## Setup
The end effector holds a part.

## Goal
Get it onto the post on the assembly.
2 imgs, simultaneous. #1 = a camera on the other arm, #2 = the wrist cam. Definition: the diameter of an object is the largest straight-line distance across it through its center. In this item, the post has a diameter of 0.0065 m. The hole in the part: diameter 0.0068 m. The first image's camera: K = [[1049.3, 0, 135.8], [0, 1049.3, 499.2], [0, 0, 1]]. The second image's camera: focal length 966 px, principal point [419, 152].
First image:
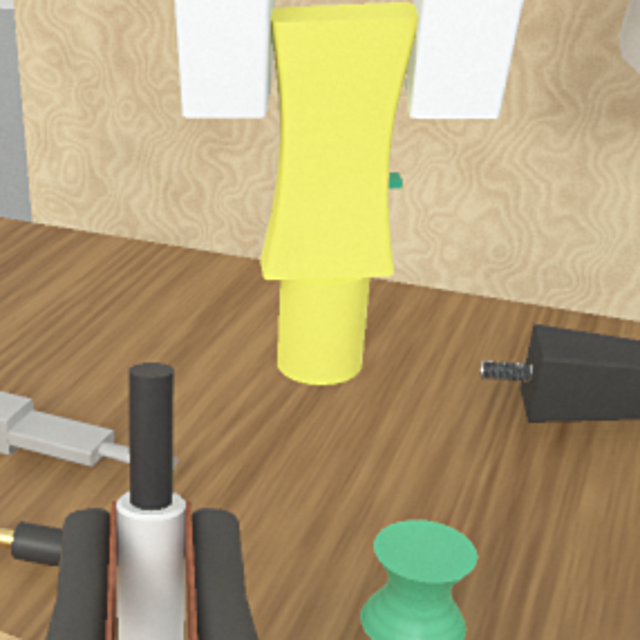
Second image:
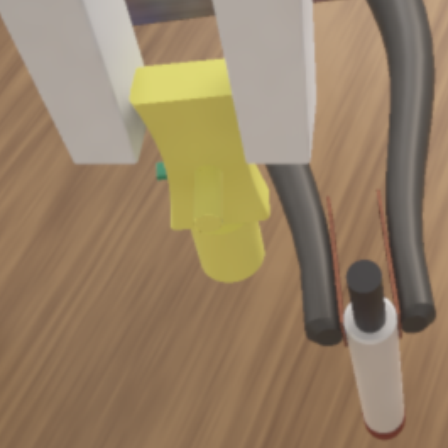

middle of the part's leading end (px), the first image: [319, 365]
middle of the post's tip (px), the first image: [151, 370]
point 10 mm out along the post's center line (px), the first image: [151, 301]
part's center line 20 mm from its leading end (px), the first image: [328, 224]
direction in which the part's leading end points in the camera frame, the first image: [0.04, 0.80, 0.59]
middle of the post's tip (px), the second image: [364, 276]
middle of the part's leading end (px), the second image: [232, 256]
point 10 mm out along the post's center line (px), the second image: [360, 252]
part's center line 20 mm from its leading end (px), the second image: [215, 186]
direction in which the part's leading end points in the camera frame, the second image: [0.00, 0.65, 0.76]
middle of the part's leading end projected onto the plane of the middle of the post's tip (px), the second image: [235, 262]
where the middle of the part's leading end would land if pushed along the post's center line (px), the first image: [317, 384]
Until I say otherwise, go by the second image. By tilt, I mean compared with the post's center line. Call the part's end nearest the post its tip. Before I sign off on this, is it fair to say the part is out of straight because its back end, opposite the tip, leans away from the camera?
Yes
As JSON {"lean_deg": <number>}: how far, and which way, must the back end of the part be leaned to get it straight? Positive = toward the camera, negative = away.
{"lean_deg": 10}
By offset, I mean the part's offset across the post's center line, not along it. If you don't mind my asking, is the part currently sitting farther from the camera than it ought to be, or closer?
farther
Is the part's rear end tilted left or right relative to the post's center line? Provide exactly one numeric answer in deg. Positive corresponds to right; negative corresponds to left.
4
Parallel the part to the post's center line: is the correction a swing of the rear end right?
no
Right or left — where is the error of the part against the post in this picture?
Left
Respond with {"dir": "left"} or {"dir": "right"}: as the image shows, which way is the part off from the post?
{"dir": "left"}
